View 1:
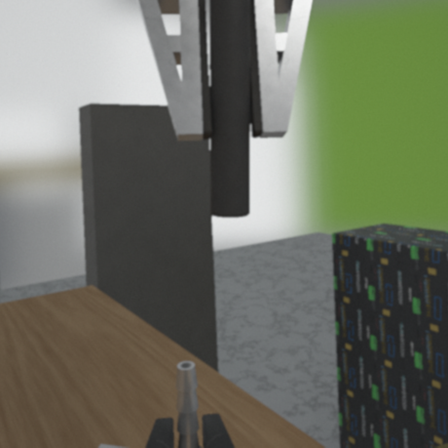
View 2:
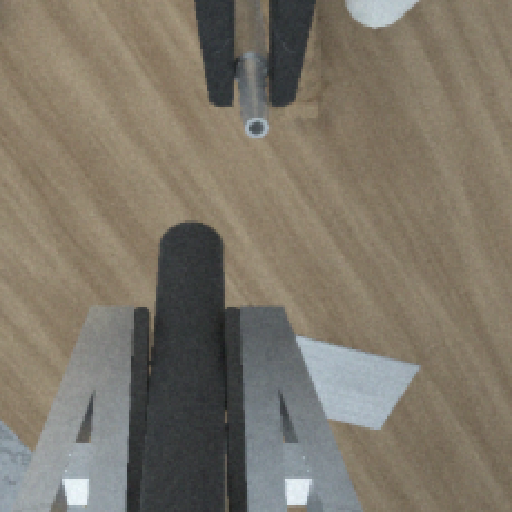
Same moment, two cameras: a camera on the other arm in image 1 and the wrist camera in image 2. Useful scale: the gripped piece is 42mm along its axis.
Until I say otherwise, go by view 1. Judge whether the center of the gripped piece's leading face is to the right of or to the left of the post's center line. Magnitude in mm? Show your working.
Leading end at [230, 215], post at [185, 365]
Gap along the axis ≈ 28.4 mm
Pushed straight on, it lands at [234, 365]
Its miss has a component of 48.3 px right
Scale that way ≈ 5.33 px/mm
Offset = 48.3 / 5.33 = 9.1 mm
=> Right, 9.1 mm

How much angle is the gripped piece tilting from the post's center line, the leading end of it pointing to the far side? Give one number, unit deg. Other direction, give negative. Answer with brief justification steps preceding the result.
If it were straight, the gripped piece would be seen about 80° from end-on
It's seen about 80° from end-on
Its rear end leans 80 - 80 = 0°
=> 0

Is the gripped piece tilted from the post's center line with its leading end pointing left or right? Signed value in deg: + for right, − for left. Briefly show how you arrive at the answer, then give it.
Leading end at [230, 215]
30 mm back along its center line: [229, 50]
If it were straight, that would be at [225, 49]
The difference has a component of 4.1 px right
At about 5.52 px/mm, that's 4.1 / 5.52 = 0.7 mm
Its rear end leans asin(0.7 / 30) = 1° that way, so its leading end points left
=> -1

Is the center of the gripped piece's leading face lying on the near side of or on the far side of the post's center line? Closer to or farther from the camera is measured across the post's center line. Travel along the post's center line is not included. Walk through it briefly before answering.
View 1: leading end at [230, 215], post at [185, 365]
View 2: leading end at [191, 246], post at [256, 128]
Let g be the gap along the axis, d the offset away from view 1's camera, and s the offset to the right in view 1
s ≈ 9.1 mm
In view 1 it looks 24.6 mm out along the axis: 0.89 g + 0.46 d - 0.02 s = 24.6
In view 2 it looks 12.5 mm out along the axis: 0.52 g + 0.85 d - 0.14 s = 12.5
Solving: g = 28.5 mm, d = -1.2 mm
=> Near side
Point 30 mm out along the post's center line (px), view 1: [180, 207]
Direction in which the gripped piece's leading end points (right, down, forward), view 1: [0.00, 1.00, 0.04]
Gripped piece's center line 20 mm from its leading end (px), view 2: [187, 371]
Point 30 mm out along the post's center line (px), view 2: [271, 264]
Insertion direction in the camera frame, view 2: [0.00, -0.53, 0.85]
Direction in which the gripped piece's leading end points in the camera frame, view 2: [0.02, -0.54, 0.84]
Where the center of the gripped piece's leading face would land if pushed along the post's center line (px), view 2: [190, 119]
